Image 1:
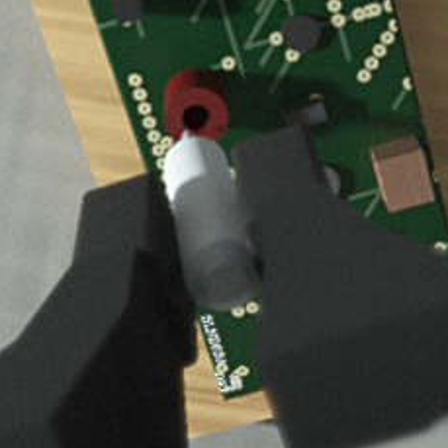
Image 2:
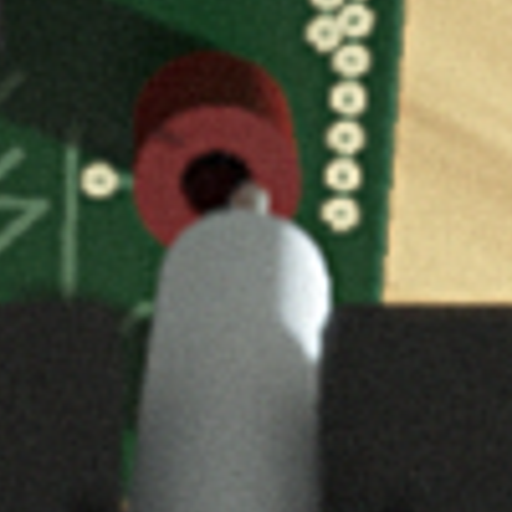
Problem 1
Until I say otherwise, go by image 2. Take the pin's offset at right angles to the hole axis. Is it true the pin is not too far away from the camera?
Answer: Yes
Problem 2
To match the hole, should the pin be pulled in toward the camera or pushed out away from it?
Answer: Pushed out
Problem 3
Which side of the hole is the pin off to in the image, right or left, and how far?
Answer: Right, 1.9 mm
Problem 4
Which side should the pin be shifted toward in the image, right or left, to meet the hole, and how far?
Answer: Left, 1.9 mm
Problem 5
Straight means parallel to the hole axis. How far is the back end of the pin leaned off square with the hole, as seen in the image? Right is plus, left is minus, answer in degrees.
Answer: -4°
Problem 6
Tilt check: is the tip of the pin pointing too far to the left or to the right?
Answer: right
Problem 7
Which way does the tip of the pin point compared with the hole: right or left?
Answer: Right
